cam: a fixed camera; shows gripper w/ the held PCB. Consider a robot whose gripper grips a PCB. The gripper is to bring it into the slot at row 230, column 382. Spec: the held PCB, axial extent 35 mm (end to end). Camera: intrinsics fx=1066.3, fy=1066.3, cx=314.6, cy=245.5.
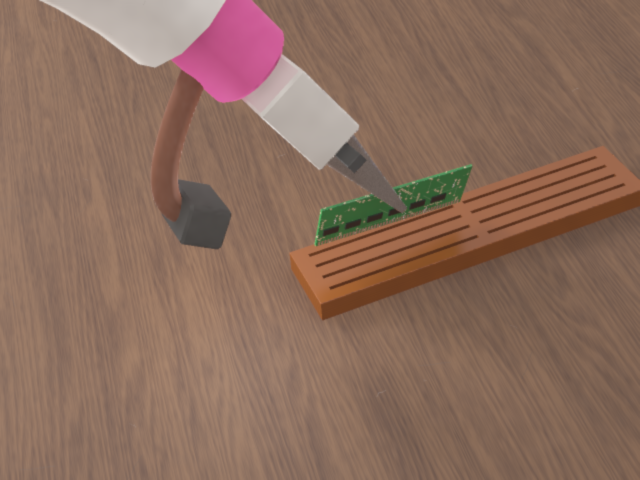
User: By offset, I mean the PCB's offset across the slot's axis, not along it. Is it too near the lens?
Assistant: Yes
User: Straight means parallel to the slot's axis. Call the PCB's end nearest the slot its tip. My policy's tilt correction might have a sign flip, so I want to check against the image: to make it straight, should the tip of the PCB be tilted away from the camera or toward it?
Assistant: The tip should be tilted toward the camera.
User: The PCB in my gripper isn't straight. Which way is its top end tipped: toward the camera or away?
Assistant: Toward the camera.
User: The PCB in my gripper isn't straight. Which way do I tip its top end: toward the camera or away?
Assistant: Away from the camera.
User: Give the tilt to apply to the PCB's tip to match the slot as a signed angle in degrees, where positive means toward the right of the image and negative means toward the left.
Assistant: +10°
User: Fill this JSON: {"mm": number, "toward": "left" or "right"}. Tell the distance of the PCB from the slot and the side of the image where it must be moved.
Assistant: {"mm": 3.9, "toward": "left"}
